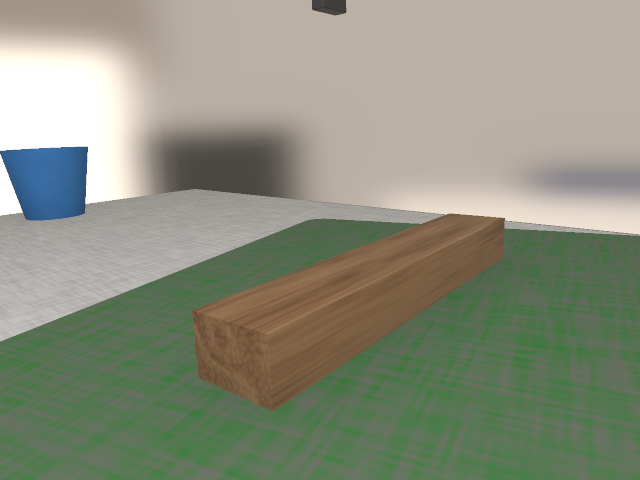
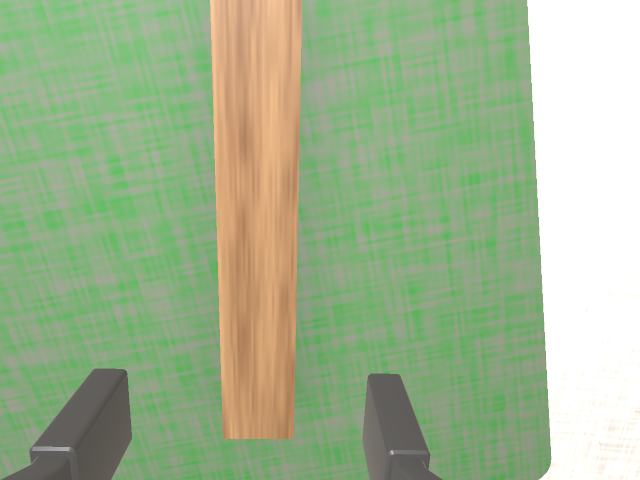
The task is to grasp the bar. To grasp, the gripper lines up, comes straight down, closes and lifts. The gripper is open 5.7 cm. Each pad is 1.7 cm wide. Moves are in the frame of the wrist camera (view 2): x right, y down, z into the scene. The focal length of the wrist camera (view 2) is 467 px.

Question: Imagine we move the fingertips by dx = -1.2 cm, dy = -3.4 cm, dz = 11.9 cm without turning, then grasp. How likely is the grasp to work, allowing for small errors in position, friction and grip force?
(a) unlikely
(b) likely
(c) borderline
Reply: c
